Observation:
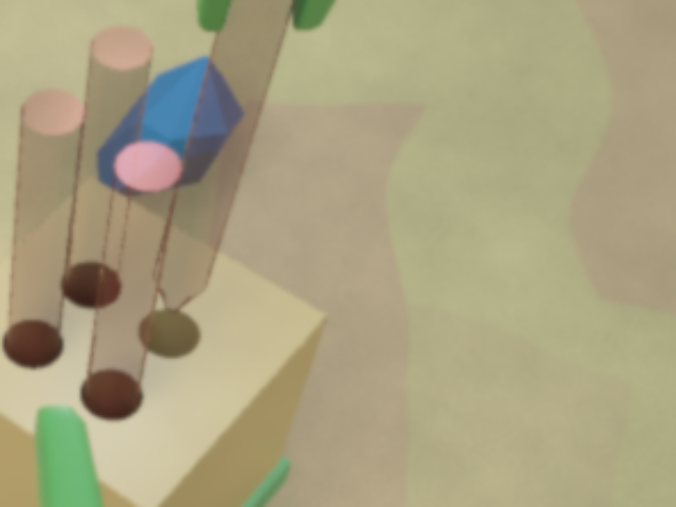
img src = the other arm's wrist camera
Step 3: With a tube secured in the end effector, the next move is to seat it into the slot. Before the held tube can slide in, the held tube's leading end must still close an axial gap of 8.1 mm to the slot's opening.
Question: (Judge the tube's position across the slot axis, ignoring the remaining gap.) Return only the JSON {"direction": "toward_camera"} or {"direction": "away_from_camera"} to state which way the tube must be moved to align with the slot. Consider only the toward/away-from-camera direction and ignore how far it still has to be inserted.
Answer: {"direction": "away_from_camera"}
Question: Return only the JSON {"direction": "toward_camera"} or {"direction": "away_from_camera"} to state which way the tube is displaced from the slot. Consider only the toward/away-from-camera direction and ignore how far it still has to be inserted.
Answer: {"direction": "toward_camera"}
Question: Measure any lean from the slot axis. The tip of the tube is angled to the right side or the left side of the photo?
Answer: It is angled to the left side.
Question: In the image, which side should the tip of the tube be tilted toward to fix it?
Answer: Right
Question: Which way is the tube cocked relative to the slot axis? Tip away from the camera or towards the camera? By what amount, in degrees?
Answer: 2 deg towards
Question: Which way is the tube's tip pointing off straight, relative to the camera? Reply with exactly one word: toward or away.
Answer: toward
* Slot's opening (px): x=169, y=333
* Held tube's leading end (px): x=171, y=307
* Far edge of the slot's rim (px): x=174, y=309
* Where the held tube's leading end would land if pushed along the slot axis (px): x=165, y=337
